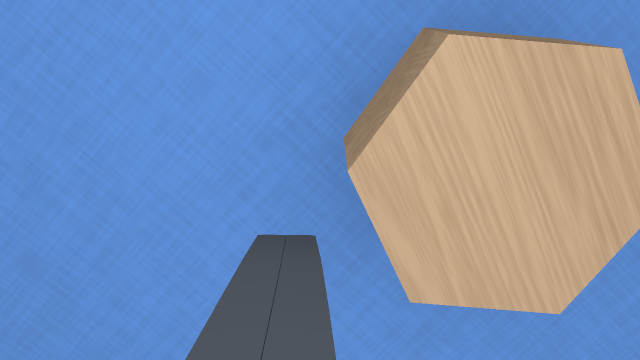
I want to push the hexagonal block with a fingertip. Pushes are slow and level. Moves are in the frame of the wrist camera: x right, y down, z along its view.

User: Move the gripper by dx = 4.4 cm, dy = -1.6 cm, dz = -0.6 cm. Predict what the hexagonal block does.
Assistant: It slides along with almost no turn.

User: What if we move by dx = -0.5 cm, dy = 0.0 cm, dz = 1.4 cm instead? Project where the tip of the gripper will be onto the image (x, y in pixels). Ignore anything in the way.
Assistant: [270, 237]
